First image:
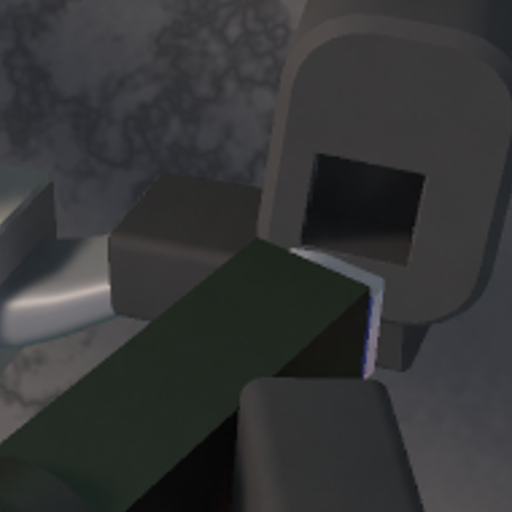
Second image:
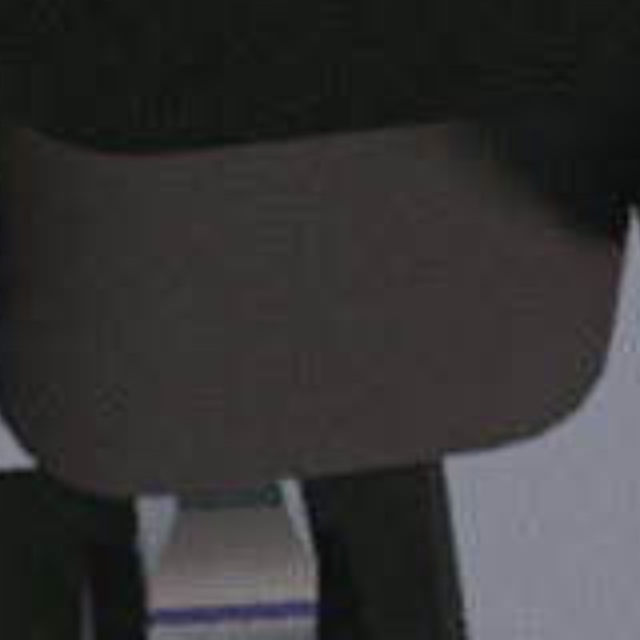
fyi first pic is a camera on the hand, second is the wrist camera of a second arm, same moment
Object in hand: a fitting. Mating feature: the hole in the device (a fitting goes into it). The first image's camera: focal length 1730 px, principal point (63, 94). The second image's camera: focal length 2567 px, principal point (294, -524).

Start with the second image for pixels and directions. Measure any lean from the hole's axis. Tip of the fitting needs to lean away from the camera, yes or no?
No
